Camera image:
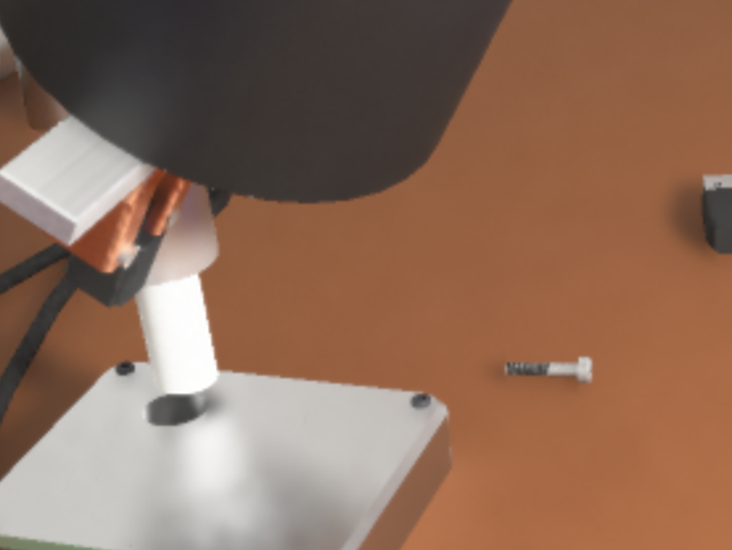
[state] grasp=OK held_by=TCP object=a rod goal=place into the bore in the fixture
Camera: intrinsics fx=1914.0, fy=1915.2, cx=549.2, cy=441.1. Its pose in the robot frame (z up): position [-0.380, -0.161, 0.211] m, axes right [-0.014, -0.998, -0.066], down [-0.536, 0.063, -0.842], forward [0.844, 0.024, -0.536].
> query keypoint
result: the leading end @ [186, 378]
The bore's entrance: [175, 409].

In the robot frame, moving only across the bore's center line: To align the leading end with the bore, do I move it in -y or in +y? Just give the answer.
+y
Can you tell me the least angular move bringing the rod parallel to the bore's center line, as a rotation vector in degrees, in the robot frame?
[1, -1, 0]
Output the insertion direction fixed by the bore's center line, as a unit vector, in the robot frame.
[0.00, 0.00, -1.00]
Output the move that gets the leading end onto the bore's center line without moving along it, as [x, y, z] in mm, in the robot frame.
[-5.9, 2.0, 0.0]
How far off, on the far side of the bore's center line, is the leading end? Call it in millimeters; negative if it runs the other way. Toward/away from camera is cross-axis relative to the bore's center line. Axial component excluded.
5
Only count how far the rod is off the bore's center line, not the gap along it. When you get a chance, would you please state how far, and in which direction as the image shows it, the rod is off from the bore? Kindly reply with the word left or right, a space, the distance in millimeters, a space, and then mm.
right 3 mm
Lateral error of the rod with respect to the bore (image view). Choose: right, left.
Right
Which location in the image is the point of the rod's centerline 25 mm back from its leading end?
[163, 269]
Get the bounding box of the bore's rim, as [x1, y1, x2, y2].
[142, 392, 207, 426]
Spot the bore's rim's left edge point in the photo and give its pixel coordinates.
[142, 415]
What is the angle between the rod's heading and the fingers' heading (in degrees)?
32°
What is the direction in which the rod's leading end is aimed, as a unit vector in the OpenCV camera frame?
[0.08, 0.85, 0.53]
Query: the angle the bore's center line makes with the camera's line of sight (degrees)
60°
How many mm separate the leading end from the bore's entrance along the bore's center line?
4 mm
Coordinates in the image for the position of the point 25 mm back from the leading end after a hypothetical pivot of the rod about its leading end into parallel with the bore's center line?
[164, 269]
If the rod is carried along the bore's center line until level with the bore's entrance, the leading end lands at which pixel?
[189, 393]
